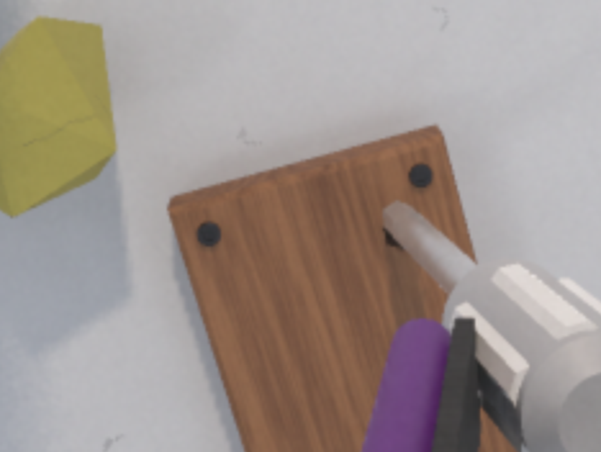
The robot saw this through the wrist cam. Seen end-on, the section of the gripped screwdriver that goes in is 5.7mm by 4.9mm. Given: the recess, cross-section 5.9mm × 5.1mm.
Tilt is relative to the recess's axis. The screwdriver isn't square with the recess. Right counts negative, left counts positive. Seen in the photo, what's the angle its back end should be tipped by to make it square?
6°
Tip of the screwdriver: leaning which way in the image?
Left
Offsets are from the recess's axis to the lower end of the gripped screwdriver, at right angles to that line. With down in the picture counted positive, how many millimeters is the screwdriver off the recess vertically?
-3.3 mm
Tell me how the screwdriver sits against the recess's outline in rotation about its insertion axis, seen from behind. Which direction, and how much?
Clockwise, 11 degrees
